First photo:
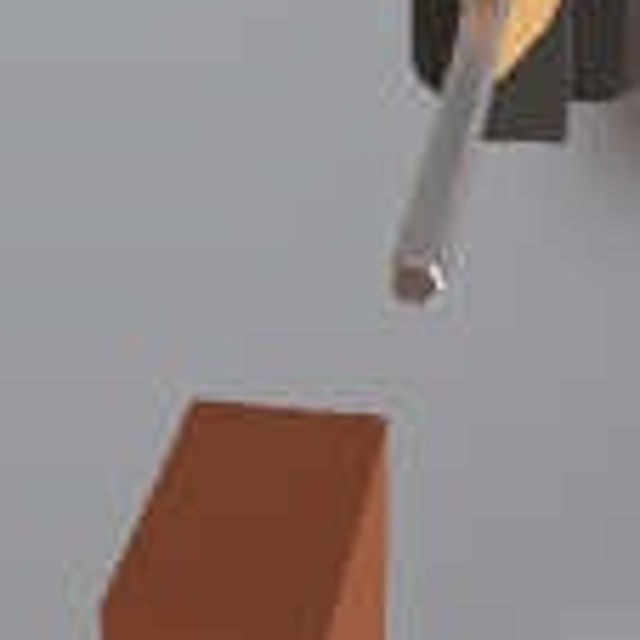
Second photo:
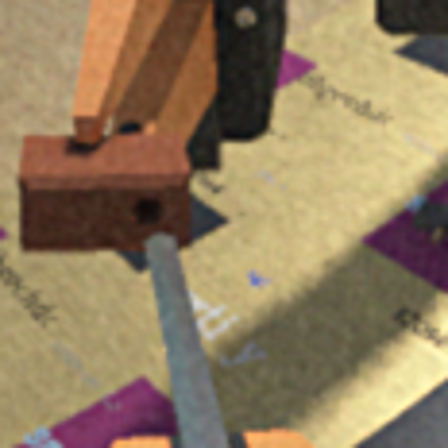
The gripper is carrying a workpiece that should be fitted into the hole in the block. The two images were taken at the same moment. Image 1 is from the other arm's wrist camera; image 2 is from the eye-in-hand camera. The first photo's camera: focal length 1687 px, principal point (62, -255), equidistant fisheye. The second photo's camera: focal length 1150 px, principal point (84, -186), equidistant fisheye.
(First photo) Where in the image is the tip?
(414, 284)

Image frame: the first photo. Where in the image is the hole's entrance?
(306, 471)

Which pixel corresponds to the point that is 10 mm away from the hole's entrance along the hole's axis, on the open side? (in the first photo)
(332, 389)

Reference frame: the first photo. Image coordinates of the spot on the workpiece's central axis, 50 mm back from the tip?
(483, 25)

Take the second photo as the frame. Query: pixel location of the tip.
(161, 247)

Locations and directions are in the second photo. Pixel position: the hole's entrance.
(148, 212)

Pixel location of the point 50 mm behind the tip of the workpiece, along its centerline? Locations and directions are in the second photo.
(201, 427)

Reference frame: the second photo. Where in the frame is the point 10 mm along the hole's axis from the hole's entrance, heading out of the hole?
(152, 235)

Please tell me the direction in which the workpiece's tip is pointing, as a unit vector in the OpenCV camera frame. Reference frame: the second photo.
[-0.02, -0.01, 1.00]

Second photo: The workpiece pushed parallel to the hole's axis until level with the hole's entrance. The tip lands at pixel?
(150, 188)

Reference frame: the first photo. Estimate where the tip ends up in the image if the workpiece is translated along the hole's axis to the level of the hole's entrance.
(364, 473)

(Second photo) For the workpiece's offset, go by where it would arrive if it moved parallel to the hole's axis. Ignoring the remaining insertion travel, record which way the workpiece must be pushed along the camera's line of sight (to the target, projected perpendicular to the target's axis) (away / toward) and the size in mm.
Away, 4.1 mm

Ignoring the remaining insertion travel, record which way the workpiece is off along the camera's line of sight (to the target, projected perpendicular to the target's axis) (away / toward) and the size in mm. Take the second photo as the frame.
Toward, 4.1 mm

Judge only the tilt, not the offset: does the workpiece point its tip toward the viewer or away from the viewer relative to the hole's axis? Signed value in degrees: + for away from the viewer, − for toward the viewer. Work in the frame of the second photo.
1

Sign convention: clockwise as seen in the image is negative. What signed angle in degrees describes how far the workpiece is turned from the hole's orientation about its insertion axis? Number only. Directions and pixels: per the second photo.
-21

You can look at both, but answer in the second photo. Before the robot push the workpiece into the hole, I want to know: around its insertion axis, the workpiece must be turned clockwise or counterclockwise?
Counterclockwise

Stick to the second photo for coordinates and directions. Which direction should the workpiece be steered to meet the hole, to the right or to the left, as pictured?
It should be steered to the left.
